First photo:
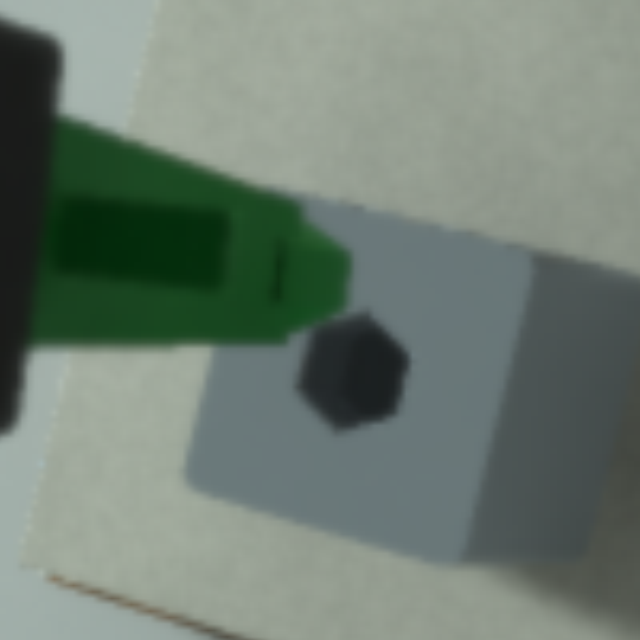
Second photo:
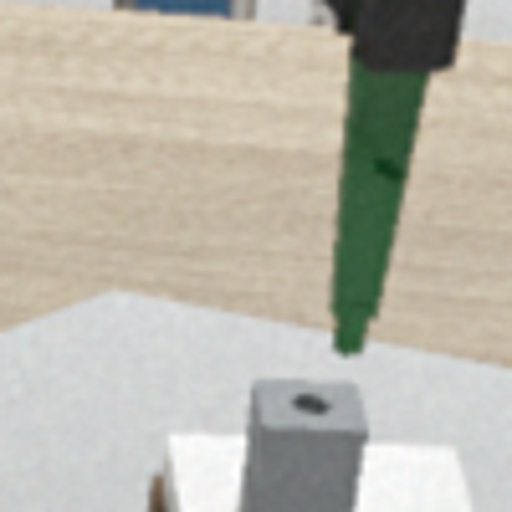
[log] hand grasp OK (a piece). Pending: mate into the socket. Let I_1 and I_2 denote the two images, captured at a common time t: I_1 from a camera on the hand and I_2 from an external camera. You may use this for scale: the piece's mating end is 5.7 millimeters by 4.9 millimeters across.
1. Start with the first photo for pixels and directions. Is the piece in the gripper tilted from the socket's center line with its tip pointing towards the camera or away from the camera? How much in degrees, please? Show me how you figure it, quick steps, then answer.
If it were straight, the piece would be seen about 21° from end-on
It's seen about 21° from end-on
Its back end leans 21 - 21 = 0°
So: 0 deg
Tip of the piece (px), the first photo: [306, 277]
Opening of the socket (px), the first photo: [354, 372]
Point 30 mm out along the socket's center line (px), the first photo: [125, 349]
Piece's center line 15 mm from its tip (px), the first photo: [191, 258]
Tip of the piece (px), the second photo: [347, 350]
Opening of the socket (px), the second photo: [310, 404]
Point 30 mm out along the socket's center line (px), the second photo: [334, 240]
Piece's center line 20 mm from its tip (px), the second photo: [364, 240]
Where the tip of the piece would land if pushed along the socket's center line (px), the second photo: [339, 406]
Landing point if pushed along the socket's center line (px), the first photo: [377, 289]
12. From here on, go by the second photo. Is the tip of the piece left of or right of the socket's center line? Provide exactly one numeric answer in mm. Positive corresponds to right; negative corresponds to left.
4.6
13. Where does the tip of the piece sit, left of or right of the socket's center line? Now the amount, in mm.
4.6 mm right
